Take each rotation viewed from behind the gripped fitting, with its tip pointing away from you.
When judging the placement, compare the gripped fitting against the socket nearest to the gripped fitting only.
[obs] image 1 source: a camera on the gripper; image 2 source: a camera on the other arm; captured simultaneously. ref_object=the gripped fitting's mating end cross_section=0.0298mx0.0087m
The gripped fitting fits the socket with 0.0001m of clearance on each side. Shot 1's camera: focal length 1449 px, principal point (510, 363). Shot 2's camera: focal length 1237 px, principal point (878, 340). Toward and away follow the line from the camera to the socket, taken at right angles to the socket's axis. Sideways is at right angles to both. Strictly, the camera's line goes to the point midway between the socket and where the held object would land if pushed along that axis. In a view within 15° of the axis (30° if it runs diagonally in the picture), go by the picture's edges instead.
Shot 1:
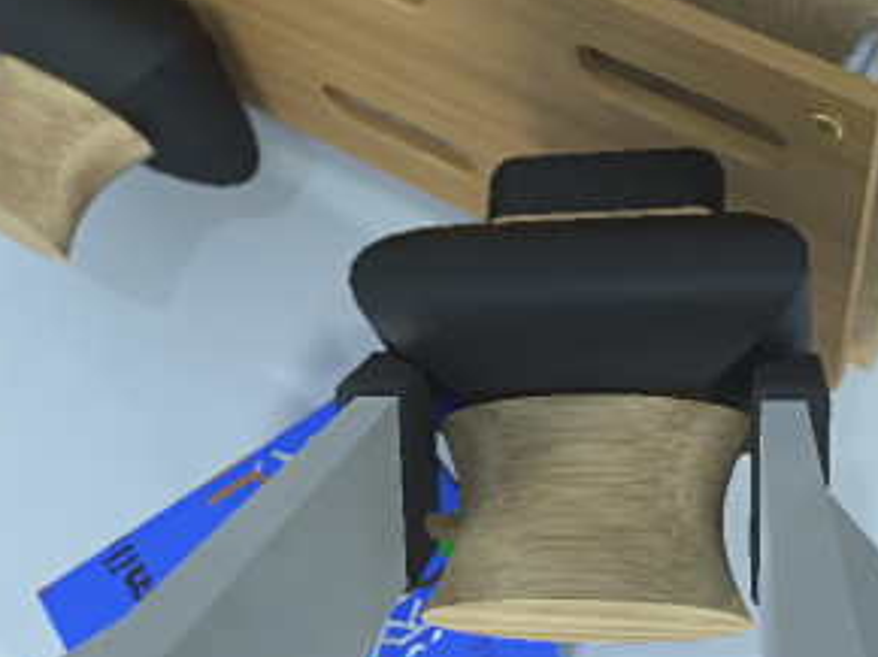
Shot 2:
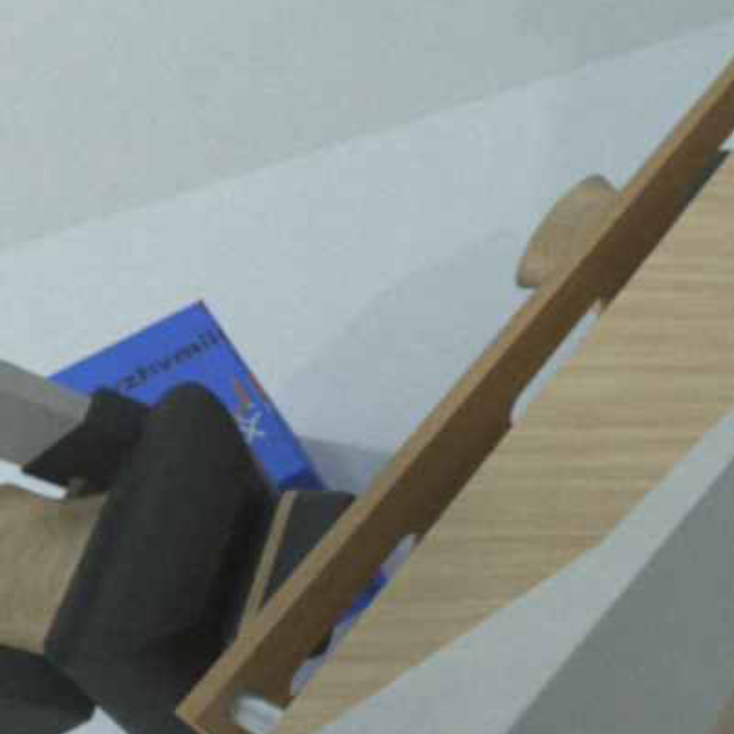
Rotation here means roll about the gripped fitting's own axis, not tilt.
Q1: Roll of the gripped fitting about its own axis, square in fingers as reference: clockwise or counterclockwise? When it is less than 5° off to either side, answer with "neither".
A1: neither
